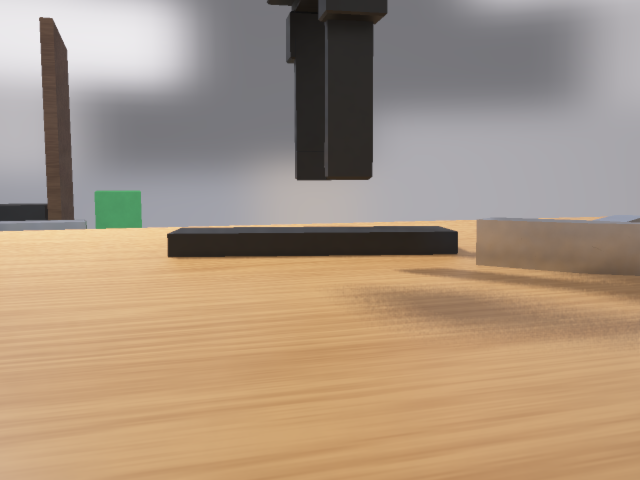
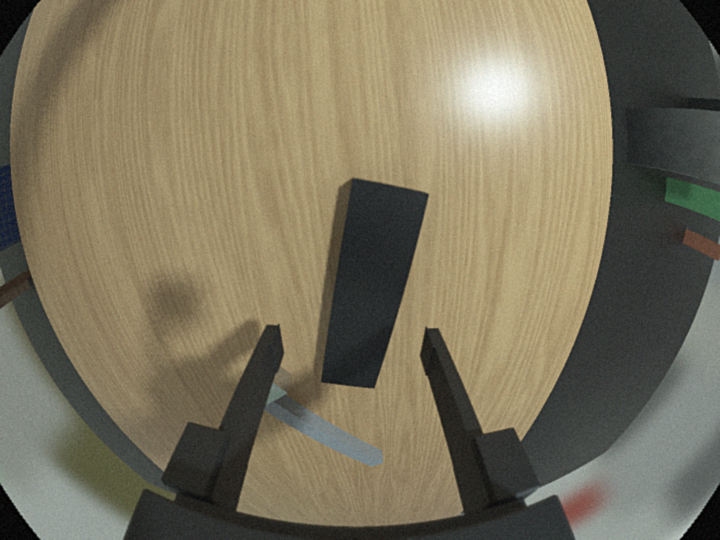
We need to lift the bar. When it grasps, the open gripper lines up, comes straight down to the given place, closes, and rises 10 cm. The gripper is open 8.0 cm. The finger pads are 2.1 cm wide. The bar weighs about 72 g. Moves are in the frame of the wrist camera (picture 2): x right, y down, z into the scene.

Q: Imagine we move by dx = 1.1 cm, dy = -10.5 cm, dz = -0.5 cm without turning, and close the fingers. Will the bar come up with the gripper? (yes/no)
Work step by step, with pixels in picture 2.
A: Open fingertips: (300, 153) and (439, 159)
Their height above the table: 0.4 cm
Way in: clear.
Between the pads: nothing. They close 0.3 cm to the side of it.
Answer: no
